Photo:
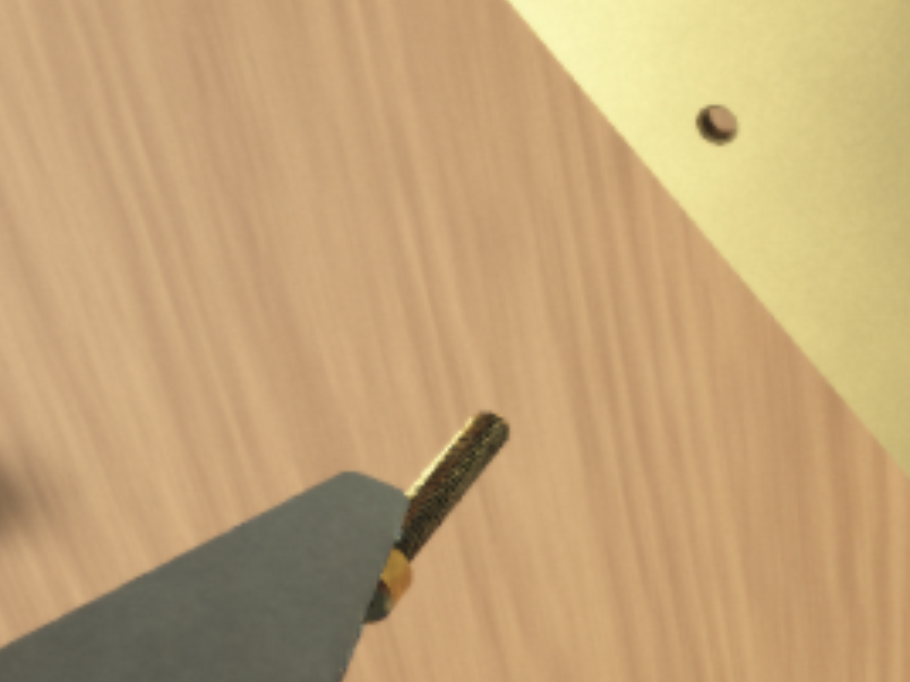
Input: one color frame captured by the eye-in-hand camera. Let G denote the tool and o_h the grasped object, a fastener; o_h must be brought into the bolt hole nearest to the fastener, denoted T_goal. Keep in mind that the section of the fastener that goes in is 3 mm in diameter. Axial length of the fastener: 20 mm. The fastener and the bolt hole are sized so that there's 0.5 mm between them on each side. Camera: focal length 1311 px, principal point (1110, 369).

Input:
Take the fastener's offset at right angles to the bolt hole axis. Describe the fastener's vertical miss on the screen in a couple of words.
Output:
Too far down

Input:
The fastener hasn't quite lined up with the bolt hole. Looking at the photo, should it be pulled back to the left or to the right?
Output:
It should be pulled back to the left.
